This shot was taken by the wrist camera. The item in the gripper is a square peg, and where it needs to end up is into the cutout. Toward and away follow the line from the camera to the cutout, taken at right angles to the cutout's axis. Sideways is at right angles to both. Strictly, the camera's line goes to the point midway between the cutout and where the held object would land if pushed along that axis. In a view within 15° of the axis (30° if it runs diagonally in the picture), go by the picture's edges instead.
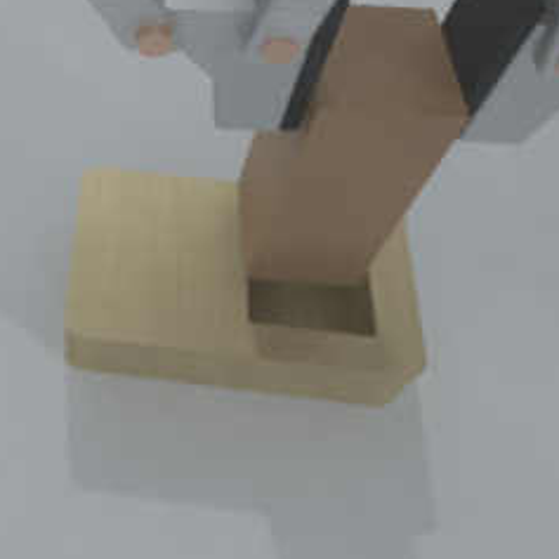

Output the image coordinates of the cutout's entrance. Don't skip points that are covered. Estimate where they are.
(307, 269)

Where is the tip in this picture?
(293, 232)

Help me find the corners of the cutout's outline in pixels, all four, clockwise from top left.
(245, 208), (362, 221), (376, 337), (247, 322)

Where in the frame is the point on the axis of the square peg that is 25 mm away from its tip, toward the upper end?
(328, 160)

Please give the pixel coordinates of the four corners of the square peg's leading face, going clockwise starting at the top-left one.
(237, 183), (338, 190), (355, 286), (245, 278)

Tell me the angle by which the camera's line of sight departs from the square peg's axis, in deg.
32

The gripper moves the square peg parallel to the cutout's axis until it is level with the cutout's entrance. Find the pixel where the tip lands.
(290, 240)

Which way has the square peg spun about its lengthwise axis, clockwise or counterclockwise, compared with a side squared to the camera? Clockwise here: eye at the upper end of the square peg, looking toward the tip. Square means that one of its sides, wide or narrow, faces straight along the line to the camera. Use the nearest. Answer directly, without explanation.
Counterclockwise

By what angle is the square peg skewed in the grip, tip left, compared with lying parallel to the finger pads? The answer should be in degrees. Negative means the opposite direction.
1

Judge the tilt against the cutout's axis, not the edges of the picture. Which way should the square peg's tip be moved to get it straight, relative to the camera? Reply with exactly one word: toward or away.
away

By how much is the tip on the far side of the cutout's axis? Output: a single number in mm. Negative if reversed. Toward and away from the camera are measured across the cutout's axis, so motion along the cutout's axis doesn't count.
3.7

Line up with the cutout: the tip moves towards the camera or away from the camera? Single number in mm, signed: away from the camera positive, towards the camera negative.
-3.7

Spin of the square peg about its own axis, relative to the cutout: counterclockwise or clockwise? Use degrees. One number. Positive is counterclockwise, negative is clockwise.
3

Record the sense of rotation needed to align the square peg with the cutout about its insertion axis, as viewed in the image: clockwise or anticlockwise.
clockwise

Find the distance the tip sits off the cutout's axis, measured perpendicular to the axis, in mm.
6.3
